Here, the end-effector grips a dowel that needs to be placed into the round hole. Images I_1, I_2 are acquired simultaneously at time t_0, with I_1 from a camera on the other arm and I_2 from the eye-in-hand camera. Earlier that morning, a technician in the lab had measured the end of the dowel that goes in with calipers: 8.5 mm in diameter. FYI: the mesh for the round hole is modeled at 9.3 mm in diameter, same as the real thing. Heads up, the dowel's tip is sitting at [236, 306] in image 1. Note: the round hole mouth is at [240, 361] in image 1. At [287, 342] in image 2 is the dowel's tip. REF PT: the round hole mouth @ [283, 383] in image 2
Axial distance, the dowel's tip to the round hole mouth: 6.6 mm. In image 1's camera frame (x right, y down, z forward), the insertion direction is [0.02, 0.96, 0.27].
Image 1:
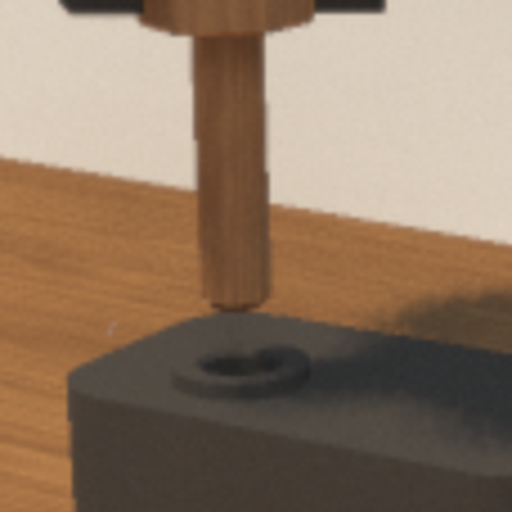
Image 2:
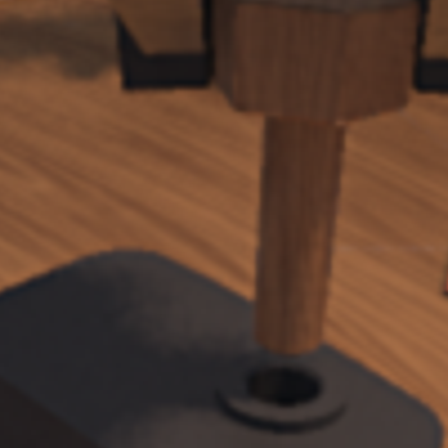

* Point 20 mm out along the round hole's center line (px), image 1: [234, 196]
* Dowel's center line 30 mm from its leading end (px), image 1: [227, 51]
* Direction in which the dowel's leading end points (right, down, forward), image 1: [0.02, 0.97, 0.25]
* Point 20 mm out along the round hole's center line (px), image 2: [295, 244]
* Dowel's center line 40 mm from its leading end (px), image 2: [312, 33]
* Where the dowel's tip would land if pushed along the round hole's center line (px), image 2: [283, 386]
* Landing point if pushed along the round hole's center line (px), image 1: [238, 360]
